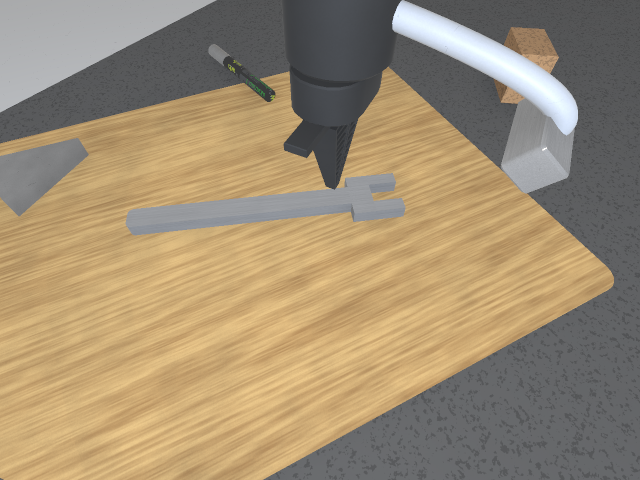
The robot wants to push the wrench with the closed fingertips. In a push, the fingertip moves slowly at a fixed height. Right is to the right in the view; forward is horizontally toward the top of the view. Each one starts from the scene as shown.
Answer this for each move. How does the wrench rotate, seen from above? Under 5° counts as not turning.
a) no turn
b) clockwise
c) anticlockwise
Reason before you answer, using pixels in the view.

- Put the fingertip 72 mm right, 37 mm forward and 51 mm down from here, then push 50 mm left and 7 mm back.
Center of mass: (280, 206)
Path: (402, 194) to (353, 199)
The line of the push goes through the center of mass.
That leaves almost no lever to turn it.
Answer: a

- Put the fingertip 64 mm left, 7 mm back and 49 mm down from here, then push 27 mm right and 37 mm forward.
Center of mass: (280, 206)
Path: (261, 228) to (292, 198)
Looking along the push, its line passes 3 mm right of the center of mass.
That leaves almost no lever to turn it.
Answer: a
